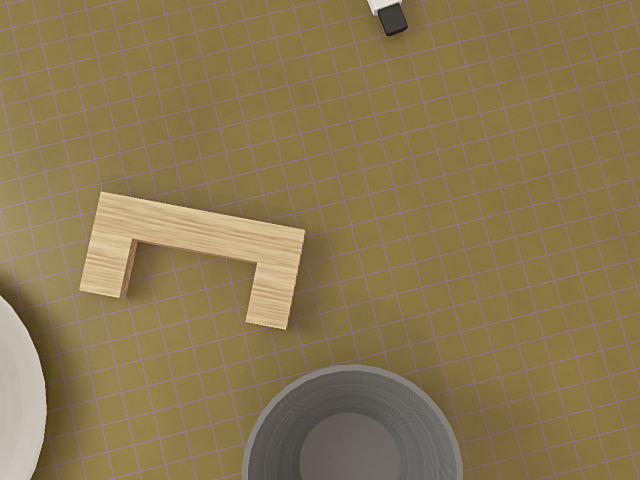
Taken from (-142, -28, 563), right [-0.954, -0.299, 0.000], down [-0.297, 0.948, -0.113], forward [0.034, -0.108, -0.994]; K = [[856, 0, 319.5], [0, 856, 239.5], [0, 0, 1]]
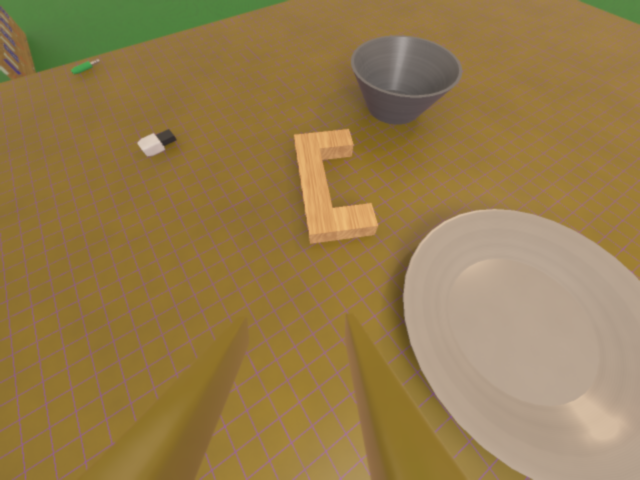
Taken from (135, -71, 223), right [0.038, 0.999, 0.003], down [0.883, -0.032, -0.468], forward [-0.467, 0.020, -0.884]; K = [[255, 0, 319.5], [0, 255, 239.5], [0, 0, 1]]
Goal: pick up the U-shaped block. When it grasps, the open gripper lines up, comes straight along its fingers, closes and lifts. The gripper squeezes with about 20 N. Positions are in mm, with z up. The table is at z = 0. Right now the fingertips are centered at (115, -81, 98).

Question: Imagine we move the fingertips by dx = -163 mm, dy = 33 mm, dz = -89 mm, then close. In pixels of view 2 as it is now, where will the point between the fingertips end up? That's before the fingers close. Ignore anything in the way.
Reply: (334, 181)

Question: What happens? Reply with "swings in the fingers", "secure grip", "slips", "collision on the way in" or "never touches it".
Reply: collision on the way in
